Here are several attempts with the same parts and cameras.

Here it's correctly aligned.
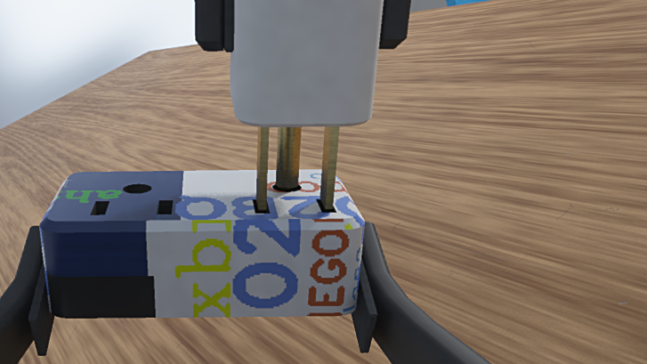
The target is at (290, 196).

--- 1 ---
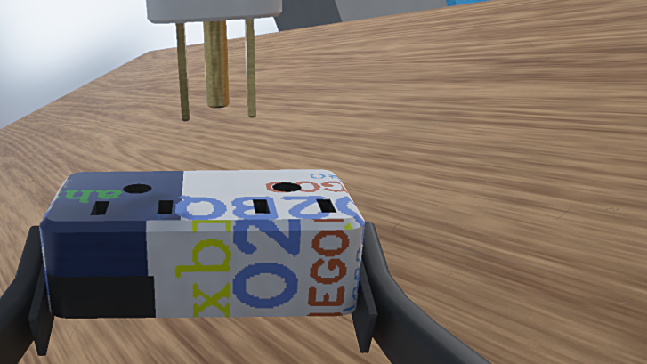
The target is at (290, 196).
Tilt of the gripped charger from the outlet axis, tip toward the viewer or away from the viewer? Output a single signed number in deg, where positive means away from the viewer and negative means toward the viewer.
-2.3

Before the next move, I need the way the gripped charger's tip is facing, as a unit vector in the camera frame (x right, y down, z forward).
[0.06, 0.92, 0.39]

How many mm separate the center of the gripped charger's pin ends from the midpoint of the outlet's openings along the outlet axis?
15.8 mm

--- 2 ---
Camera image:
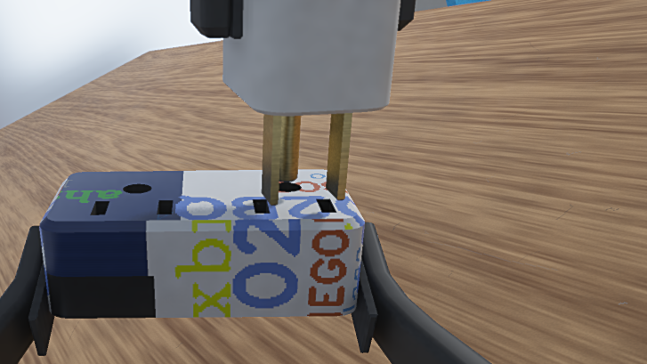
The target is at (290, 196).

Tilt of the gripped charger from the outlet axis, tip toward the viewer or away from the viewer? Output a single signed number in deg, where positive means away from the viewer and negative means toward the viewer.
0.0

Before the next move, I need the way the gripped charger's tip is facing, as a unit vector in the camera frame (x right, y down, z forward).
[0.01, 0.90, 0.43]

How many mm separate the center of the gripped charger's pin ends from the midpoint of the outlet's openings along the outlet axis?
3.4 mm

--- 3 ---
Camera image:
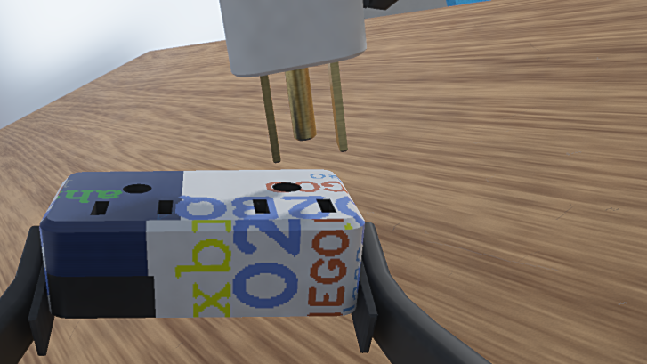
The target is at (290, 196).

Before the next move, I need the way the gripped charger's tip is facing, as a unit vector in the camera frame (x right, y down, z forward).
[0.19, 0.89, 0.41]

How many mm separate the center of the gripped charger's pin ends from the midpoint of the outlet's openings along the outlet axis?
9.4 mm

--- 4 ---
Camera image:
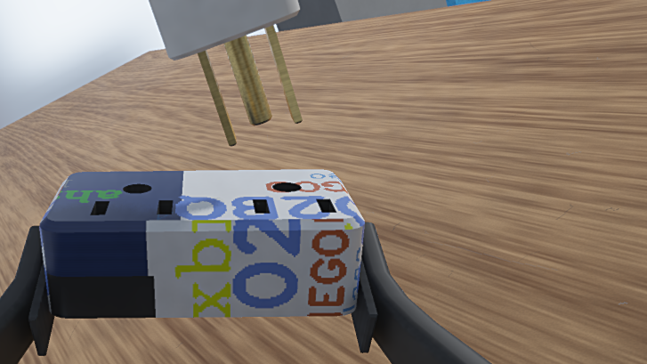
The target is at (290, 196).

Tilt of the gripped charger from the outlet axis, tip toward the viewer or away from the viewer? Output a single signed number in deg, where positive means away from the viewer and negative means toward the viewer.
-2.9

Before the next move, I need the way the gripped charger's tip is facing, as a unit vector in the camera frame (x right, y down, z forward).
[0.34, 0.88, 0.32]

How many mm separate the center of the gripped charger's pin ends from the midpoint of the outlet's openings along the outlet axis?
13.8 mm
